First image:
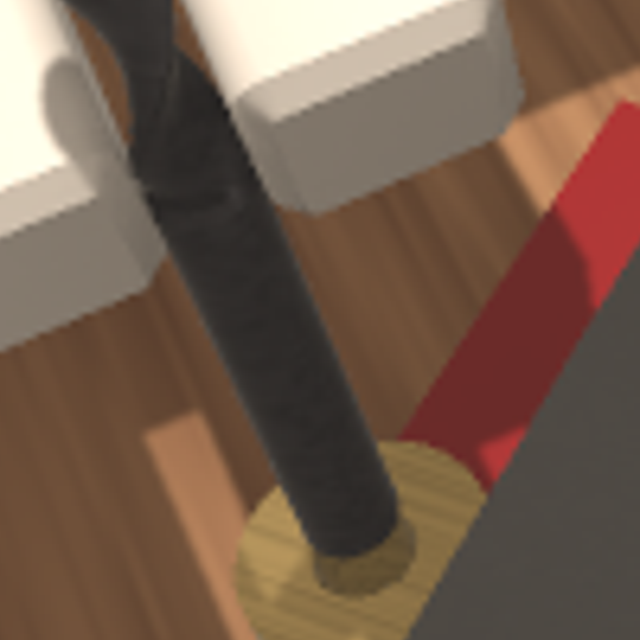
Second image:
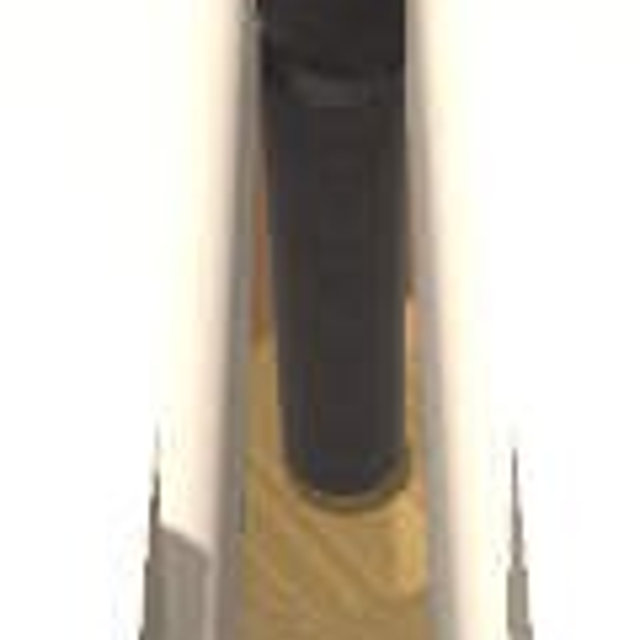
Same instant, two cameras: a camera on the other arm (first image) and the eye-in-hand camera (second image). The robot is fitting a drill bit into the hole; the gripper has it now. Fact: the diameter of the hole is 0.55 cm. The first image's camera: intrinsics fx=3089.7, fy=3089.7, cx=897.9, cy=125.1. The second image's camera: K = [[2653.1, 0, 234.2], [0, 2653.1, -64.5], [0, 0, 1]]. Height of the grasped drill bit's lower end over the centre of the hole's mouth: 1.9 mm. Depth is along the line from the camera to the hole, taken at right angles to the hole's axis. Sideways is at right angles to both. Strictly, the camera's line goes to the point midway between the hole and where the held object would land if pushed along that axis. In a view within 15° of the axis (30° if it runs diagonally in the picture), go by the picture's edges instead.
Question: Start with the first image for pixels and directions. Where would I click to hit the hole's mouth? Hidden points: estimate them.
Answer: (363, 550)

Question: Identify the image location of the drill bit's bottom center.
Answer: (354, 521)

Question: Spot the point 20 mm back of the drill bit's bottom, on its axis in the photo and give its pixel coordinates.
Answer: (248, 289)

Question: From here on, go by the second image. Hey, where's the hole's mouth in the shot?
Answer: (346, 456)

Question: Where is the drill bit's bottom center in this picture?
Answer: (342, 446)

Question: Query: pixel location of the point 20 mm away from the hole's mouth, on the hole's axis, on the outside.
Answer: (344, 187)

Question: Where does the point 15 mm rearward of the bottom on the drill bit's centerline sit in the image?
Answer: (337, 252)

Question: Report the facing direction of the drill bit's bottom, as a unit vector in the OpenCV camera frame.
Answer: [0.05, 0.65, 0.76]

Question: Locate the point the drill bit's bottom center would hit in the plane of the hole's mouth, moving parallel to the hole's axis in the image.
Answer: (342, 468)

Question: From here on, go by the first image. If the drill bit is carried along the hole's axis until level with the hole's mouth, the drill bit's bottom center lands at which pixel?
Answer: (363, 540)

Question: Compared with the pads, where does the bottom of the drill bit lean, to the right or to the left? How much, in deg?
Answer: 0.8° left

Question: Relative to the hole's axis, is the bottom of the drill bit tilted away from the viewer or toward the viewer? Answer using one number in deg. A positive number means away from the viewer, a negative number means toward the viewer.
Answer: -0.8

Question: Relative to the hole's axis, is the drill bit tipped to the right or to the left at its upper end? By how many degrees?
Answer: 0.6° right

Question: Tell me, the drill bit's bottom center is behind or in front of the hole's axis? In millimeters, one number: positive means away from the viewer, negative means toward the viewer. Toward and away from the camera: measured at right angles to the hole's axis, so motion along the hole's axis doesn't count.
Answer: 0.6
